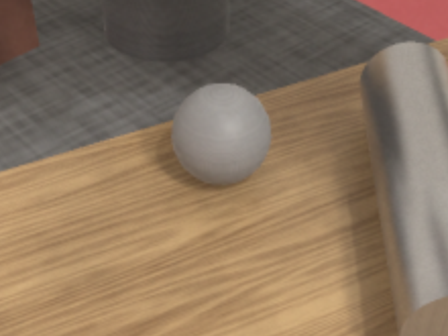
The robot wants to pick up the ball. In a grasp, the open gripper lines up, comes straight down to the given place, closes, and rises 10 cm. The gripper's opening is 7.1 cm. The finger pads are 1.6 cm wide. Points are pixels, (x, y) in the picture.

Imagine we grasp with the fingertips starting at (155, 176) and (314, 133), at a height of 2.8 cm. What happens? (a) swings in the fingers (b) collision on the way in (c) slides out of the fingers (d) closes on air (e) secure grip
c
